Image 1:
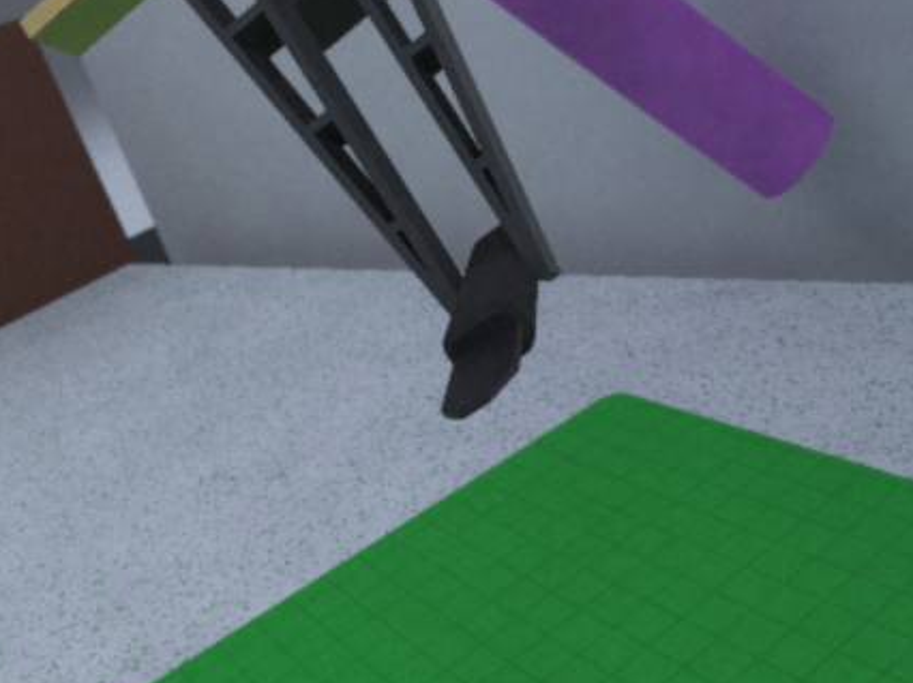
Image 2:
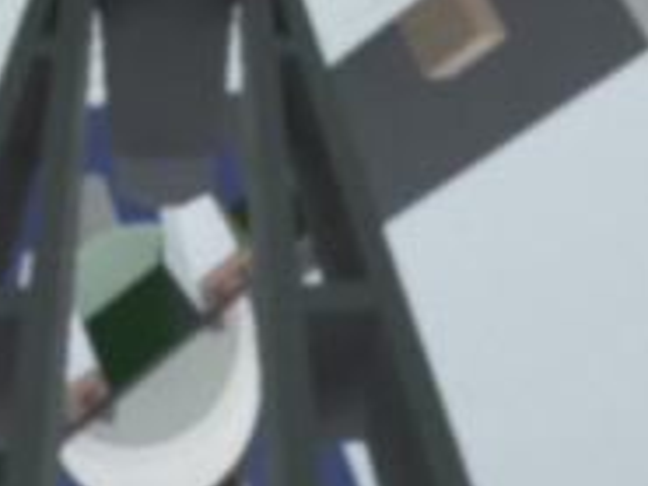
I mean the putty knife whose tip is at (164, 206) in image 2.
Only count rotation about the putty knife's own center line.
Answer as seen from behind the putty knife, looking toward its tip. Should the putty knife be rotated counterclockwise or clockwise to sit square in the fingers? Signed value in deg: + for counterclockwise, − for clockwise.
0
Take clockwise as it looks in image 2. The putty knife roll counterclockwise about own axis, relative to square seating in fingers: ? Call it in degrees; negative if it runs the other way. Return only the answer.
0
